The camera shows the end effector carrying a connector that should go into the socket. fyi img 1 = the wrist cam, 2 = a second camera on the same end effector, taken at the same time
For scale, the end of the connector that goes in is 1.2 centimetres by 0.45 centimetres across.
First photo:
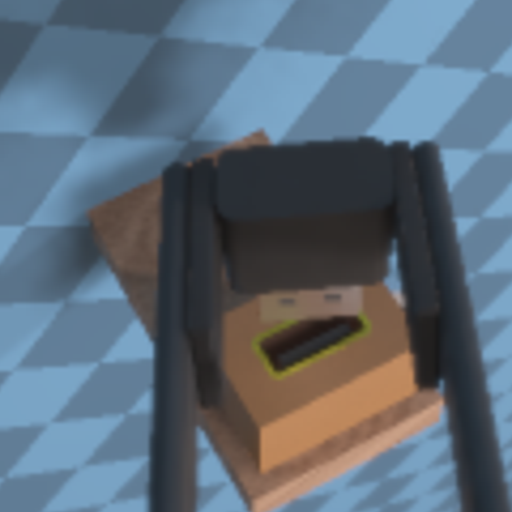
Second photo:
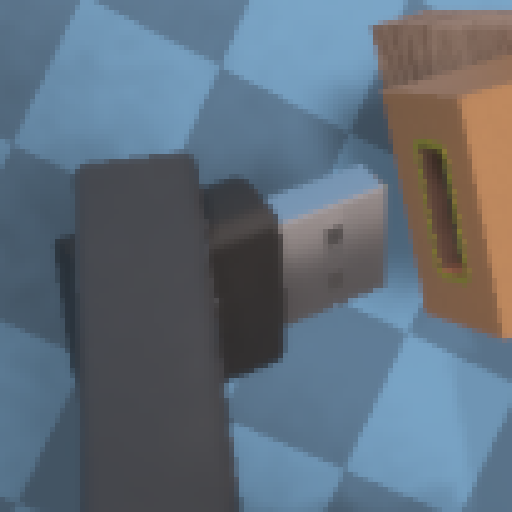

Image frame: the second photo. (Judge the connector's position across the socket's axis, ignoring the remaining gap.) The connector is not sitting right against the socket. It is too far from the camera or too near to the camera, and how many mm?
Too far from the camera, by 1.2 mm.
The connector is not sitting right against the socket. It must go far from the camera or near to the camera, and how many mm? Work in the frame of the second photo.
Near to the camera, by 1.2 mm.
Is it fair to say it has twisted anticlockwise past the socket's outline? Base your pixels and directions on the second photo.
No
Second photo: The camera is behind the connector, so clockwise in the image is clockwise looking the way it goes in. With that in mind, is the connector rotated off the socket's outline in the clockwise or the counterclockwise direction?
It's rotated off in the clockwise direction.
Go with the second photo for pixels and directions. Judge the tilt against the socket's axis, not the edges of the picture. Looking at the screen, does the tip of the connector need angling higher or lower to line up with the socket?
Lower
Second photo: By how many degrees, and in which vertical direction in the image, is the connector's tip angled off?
3° up
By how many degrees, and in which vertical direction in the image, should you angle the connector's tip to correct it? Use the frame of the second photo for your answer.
3° down
